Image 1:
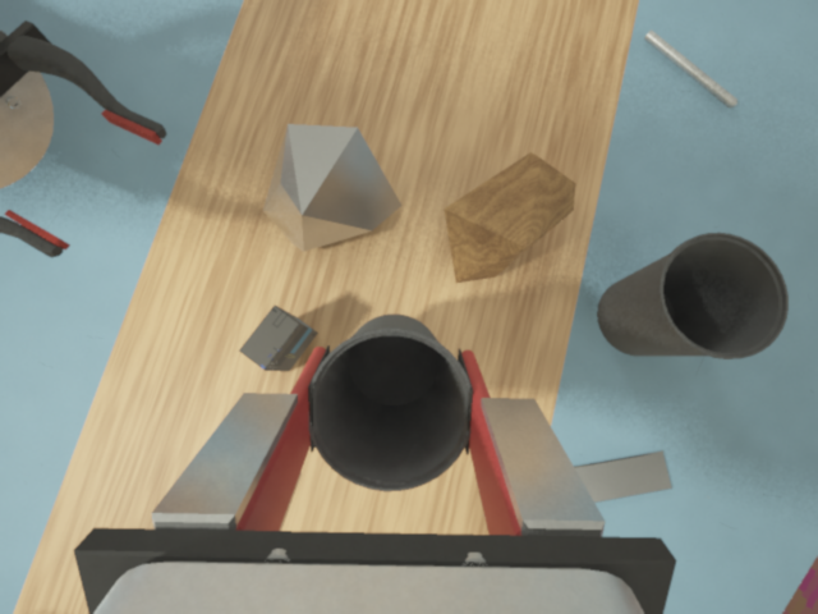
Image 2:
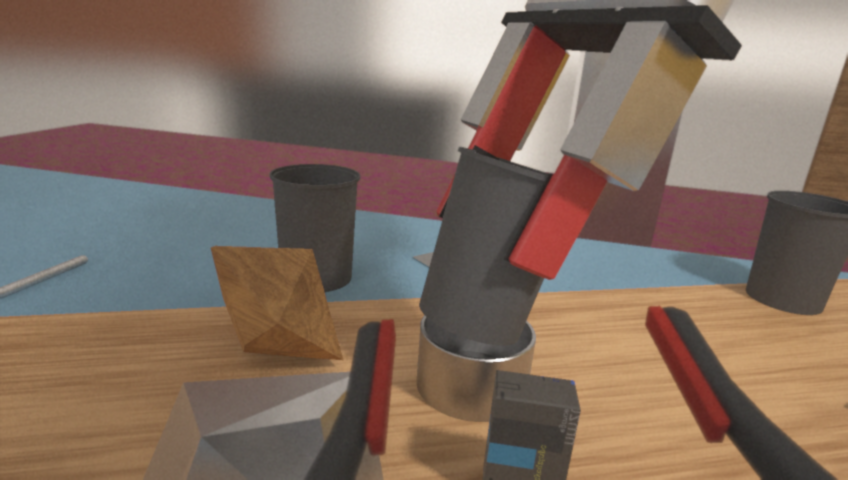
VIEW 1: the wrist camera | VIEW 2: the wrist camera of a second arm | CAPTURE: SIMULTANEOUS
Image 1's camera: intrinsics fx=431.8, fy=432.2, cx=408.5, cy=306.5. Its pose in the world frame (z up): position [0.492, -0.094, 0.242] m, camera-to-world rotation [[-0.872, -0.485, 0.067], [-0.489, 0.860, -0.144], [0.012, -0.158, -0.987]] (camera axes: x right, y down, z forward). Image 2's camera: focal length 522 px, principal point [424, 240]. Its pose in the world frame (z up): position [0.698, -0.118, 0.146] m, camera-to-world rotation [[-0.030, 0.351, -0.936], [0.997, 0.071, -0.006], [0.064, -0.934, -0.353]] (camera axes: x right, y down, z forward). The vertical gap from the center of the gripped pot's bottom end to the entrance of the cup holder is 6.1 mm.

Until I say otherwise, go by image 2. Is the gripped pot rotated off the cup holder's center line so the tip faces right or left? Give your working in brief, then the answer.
Tip at [468, 319]
50 mm back along its center line: [507, 209]
If it were straight, that would be at [480, 208]
The difference has a component of 26.5 px right
At about 2.5 px/mm, that's 26.5 / 2.5 = 10.6 mm
Its tail end leans asin(10.6 / 50) = 12° that way, so its tip points left
Final answer: left

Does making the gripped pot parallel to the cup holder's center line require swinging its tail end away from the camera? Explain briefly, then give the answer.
If it were straight, the gripped pot would be seen about 61° from end-on
It's seen about 71° from end-on
Its tail end leans 71 - 61 = 10° away from the camera, so its tip points toward the camera
Final answer: no

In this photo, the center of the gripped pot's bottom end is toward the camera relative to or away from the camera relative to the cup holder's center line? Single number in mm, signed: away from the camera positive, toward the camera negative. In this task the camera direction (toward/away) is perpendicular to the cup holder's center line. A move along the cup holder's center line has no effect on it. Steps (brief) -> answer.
Tip at [468, 319], cup holder at [477, 327]
Gap along the axis ≈ 6.1 mm
Pushed straight in, it lands at [467, 331]
Its miss has a component of 5.6 px toward the camera
Scale that way ≈ 1.15 px/mm
Offset = 5.6 / 1.15 = 4.9 mm
Final answer: -4.9
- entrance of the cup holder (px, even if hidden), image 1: [397, 374]
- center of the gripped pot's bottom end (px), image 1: [393, 360]
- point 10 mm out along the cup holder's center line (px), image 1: [396, 374]
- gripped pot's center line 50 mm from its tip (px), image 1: [391, 393]
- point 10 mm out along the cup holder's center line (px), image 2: [480, 307]
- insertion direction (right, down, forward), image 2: [-0.06, 0.93, 0.35]
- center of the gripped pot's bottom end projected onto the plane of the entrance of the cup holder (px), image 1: [394, 361]
